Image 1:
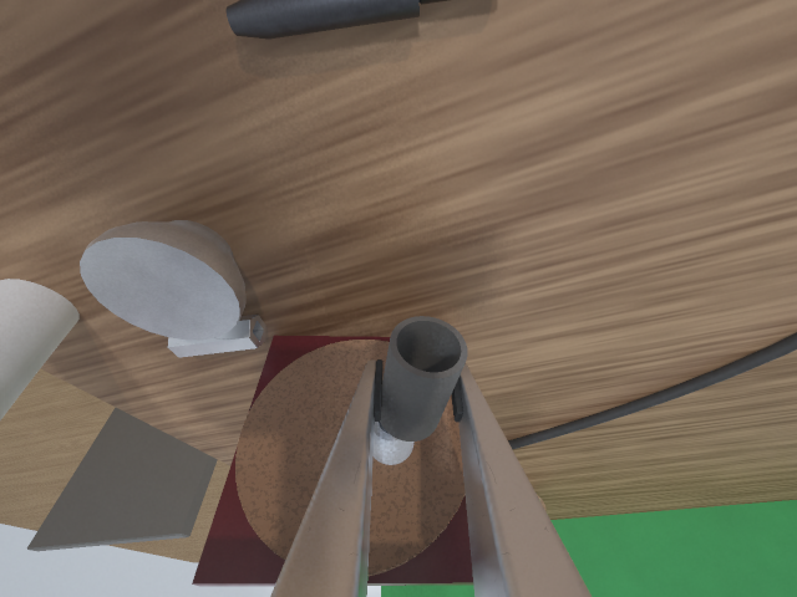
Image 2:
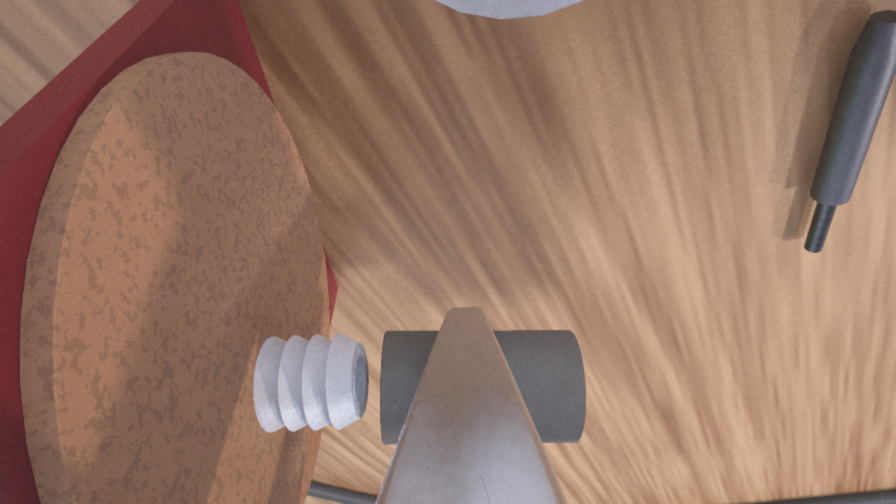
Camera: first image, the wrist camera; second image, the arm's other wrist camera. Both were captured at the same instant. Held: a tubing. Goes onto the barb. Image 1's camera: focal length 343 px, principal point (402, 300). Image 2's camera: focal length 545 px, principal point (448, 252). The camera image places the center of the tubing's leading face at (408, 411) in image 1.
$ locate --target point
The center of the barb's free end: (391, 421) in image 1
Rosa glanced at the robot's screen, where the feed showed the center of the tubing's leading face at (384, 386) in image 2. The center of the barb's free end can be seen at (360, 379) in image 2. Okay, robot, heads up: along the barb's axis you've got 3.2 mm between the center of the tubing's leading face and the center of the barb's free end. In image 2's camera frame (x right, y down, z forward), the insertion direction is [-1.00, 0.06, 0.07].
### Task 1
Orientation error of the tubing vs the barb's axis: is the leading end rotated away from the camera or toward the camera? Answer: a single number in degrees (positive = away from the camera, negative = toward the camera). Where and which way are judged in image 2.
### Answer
-6

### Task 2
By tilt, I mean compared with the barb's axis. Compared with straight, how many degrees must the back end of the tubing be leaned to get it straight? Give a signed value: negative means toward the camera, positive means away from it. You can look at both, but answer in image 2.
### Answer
-6°

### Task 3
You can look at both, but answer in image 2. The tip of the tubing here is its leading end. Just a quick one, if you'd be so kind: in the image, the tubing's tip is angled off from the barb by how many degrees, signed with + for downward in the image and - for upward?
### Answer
-2°

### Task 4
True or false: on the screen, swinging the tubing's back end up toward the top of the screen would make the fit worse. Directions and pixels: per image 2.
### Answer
False

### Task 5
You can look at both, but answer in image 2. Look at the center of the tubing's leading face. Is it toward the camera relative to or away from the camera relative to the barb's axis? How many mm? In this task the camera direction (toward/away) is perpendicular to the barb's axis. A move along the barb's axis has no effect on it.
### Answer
Away, 6 mm

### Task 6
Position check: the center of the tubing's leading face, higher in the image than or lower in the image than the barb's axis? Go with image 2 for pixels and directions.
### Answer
Lower

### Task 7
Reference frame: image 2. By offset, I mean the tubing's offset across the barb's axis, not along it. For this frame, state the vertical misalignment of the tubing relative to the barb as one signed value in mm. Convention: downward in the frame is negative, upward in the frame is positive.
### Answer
-1 mm
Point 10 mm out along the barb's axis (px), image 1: (391, 406)
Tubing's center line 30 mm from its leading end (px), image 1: (425, 356)
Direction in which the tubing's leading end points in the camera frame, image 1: [-0.14, 0.72, 0.68]
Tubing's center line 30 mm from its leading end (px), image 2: (545, 385)
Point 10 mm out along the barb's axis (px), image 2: (416, 377)
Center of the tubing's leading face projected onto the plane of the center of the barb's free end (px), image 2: (368, 387)
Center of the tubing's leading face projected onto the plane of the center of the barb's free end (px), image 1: (408, 415)

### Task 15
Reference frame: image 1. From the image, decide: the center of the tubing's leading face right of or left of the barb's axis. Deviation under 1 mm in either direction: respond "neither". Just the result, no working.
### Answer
Right

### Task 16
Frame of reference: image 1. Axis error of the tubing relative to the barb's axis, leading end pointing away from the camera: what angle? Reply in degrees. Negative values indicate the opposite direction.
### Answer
-2
